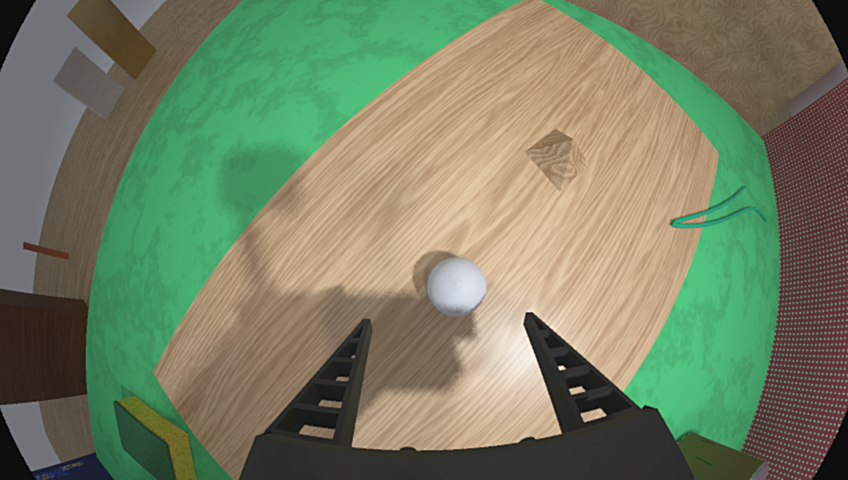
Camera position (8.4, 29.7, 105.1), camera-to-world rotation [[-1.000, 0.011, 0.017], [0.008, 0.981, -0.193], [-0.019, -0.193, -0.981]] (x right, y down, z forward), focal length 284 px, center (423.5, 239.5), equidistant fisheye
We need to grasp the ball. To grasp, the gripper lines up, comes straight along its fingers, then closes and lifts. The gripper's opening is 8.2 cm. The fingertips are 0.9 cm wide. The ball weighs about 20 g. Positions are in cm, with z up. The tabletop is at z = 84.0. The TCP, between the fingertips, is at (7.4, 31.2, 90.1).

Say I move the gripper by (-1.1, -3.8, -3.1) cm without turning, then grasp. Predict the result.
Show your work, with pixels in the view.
Open fingertips: (397, 261) and (521, 256)
Their height above the table: 3.0 cm
Way in: clear.
The fingers overlap it by 1.4 cm from their tips.
They meet a corner or a slope.
That's too steep for friction to hold.
Answer: It slips out as the fingers close.
